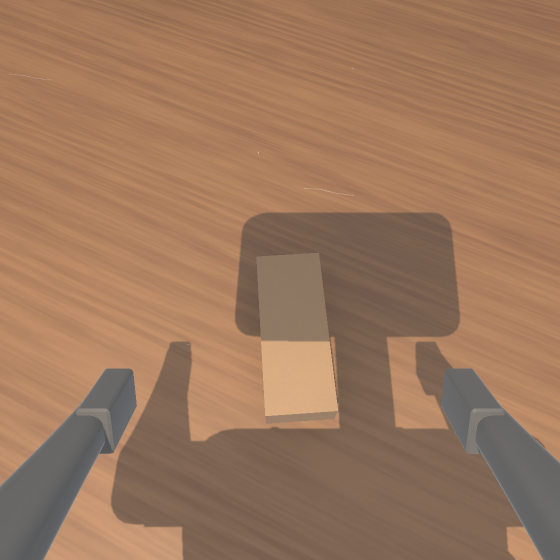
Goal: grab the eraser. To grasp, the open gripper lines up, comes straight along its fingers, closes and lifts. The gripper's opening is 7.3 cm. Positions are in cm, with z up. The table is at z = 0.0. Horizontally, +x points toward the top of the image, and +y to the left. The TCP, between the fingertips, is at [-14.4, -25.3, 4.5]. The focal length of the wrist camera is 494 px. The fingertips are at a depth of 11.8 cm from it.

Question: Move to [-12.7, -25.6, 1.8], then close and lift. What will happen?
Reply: The fingers miss it, and close on air.

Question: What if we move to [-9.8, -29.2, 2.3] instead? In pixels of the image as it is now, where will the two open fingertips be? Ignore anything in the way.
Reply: [295, 262] and [524, 262]

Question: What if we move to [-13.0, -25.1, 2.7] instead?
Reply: [151, 356] and [409, 356]

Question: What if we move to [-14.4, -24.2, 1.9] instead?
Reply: [121, 411] and [376, 411]

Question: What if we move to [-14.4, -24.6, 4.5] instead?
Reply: [107, 388] and [413, 388]

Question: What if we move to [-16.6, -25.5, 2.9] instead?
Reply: [150, 491] and [444, 491]

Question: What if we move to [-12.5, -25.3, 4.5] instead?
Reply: [145, 314] and [431, 313]

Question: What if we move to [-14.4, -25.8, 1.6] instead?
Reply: [178, 413] and [429, 413]
